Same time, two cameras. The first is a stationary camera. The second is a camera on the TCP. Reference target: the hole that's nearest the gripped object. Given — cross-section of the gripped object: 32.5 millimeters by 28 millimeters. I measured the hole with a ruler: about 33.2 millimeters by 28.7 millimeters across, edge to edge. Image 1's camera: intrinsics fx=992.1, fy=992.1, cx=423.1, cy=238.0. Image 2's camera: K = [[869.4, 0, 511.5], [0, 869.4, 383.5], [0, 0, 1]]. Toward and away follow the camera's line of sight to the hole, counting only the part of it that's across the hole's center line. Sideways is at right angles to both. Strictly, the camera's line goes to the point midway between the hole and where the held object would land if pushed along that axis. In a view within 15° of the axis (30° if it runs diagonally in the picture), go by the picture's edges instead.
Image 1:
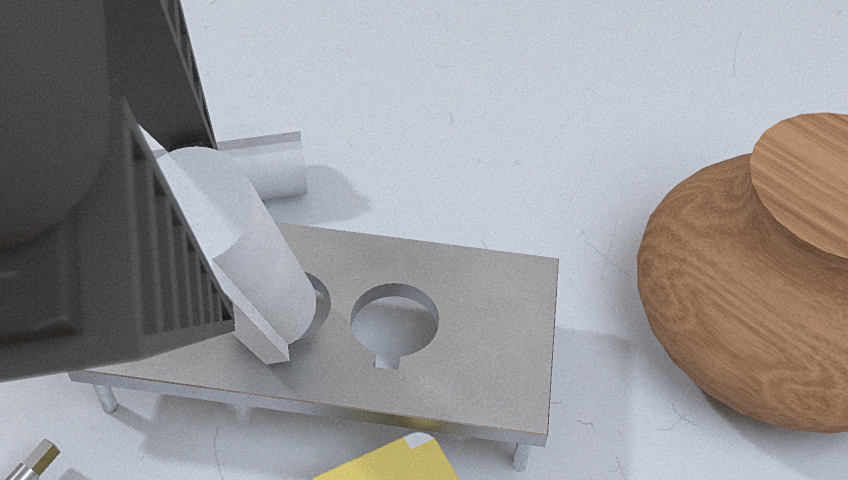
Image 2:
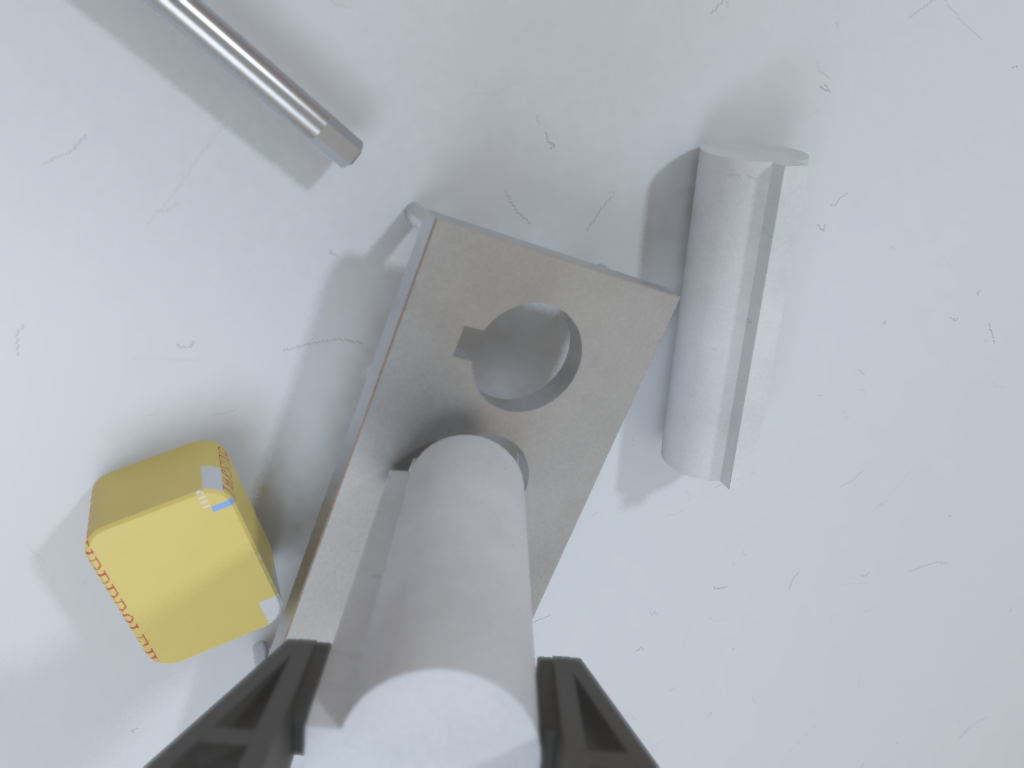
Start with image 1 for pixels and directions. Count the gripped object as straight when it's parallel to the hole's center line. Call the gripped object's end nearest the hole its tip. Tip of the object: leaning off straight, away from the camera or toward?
Away
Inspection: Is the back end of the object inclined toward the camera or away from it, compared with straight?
The back end is inclined 20° toward the camera.
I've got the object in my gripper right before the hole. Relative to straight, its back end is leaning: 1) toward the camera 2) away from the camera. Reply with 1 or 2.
1
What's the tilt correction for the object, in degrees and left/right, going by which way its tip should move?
9° left
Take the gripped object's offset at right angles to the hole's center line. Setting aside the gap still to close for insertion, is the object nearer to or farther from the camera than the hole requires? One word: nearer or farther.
nearer
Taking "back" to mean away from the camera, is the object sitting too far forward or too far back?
too far forward
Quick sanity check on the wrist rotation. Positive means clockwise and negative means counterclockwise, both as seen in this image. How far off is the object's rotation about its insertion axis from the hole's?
-16°
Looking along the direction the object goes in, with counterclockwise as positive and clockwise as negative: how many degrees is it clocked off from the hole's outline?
16°
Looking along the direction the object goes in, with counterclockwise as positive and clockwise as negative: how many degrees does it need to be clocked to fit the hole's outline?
-16°
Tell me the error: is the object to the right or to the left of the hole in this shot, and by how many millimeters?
To the left, 5 millimeters
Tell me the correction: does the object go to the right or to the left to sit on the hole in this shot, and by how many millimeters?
To the right, 5 millimeters
